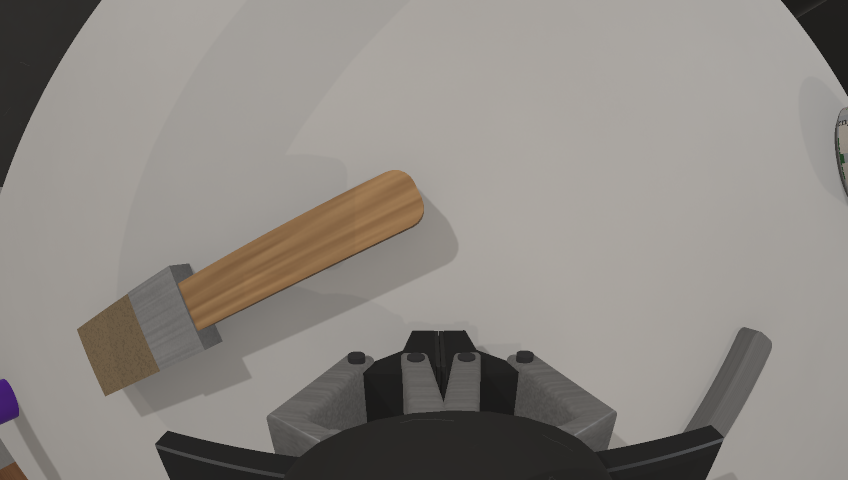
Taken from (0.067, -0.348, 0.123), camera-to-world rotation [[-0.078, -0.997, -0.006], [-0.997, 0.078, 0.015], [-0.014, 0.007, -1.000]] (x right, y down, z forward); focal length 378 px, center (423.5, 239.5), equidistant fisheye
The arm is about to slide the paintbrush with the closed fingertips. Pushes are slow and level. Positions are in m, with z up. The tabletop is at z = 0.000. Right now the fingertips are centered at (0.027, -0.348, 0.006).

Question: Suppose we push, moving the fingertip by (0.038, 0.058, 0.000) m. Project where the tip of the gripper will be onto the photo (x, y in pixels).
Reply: (257, 259)

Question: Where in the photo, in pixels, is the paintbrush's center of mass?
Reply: (196, 304)

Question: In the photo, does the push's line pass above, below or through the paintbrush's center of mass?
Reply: Above it

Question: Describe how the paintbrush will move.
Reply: It slides, and turns counterclockwise by about 20° (seen from above).

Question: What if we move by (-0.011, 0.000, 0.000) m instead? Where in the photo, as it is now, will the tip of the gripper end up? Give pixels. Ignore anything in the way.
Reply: (440, 394)

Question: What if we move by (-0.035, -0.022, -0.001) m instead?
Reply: (507, 445)

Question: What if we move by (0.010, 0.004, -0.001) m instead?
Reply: (423, 333)
